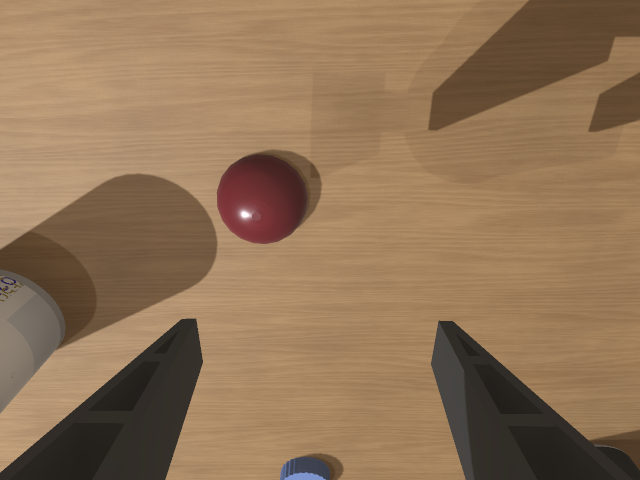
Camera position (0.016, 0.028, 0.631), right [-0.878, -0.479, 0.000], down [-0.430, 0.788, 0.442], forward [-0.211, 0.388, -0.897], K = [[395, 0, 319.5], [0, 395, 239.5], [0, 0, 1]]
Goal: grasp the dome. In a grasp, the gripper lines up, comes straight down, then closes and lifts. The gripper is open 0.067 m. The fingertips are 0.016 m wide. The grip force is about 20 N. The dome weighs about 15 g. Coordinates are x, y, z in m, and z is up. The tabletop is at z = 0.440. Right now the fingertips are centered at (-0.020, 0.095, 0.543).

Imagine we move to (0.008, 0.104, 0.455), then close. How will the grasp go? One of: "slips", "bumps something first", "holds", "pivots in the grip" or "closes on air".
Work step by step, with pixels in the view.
Open fingertips: (188, 209) and (328, 210)
Their height above the table: 0.015 m
Way in: clear.
The fingers overlap it by 0.008 m from their tips.
They meet a corner or a slope.
That's too steep for friction to hold.
Answer: slips

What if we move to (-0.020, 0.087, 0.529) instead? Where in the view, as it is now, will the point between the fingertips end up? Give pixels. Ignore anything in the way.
(330, 293)

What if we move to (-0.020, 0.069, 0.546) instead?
(365, 279)

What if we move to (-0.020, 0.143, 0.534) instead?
(252, 418)

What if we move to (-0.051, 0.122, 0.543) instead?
(363, 433)

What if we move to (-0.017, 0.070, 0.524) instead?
(349, 238)

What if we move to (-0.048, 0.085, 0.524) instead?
(406, 314)

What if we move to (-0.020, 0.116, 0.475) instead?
(296, 273)

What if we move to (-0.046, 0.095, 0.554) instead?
(401, 405)
